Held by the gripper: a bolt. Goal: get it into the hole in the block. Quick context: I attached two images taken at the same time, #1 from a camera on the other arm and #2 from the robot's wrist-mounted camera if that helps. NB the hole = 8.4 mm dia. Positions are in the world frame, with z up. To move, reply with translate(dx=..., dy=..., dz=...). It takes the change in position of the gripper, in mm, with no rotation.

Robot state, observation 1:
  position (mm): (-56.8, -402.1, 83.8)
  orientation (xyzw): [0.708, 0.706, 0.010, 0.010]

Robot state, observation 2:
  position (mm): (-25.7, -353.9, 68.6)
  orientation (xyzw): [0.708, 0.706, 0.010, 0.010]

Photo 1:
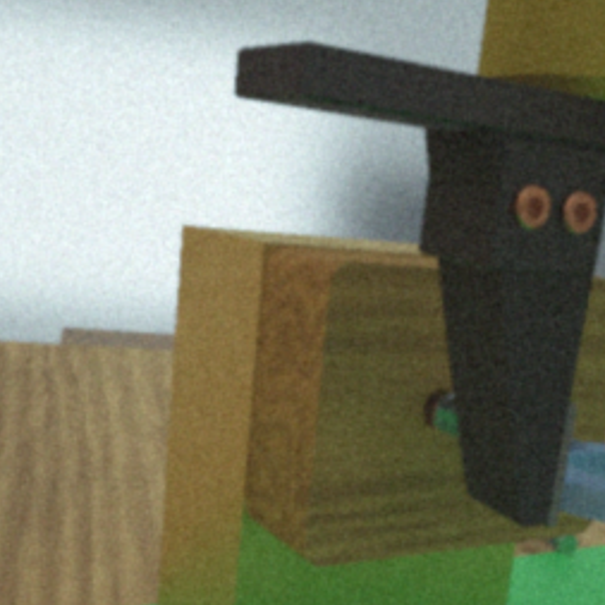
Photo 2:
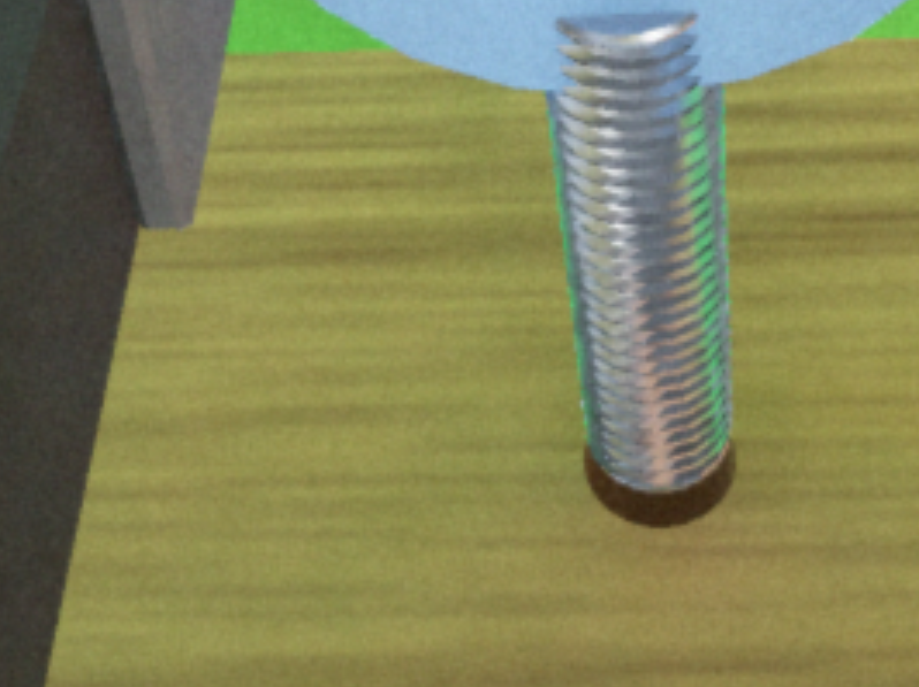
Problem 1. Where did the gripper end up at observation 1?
(-56.8, -402.1, 83.8)

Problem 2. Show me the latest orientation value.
[0.708, 0.706, 0.010, 0.010]

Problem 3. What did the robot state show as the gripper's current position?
(-25.7, -353.9, 68.6)

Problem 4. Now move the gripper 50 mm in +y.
translate(dx=0.0, dy=50.0, dz=0.0)
